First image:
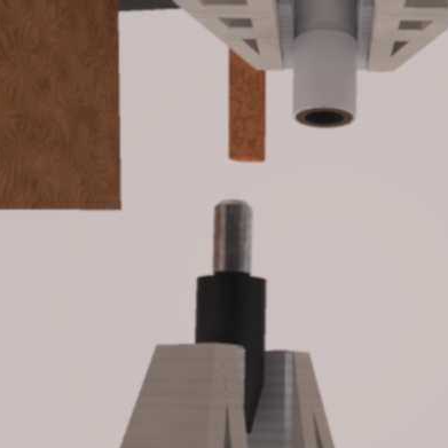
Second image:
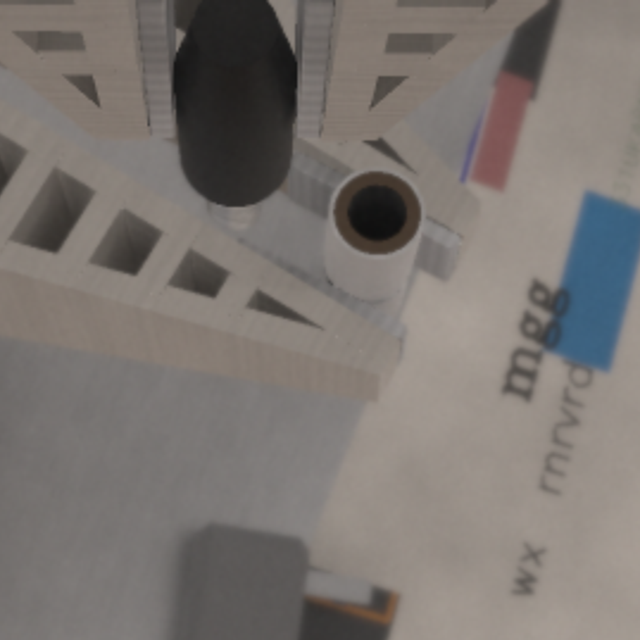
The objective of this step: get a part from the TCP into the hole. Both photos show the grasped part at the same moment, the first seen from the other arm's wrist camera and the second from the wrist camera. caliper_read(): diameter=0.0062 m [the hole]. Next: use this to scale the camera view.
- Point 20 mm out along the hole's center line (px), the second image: (395, 123)
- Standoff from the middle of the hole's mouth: 16.0 mm
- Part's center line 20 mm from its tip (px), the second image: (235, 104)
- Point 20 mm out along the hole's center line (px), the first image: (322, 244)

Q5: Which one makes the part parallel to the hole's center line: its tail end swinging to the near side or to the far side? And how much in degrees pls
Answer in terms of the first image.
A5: 0 deg

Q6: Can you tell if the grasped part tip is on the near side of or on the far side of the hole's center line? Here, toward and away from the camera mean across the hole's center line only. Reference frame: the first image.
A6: Near side

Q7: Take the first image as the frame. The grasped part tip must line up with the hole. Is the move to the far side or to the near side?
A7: Far side
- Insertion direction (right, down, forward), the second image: [-0.02, 0.15, 0.99]
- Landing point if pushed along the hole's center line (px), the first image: (236, 93)
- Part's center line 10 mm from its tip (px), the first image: (232, 272)
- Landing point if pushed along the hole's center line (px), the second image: (235, 269)

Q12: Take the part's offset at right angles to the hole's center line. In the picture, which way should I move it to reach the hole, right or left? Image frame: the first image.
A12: right

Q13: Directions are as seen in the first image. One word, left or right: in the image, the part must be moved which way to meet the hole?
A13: right
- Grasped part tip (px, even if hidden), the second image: (235, 205)
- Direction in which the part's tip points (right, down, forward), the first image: [0.01, -0.99, 0.11]
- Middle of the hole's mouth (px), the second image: (377, 213)
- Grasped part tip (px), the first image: (233, 202)
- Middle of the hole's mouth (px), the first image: (324, 117)
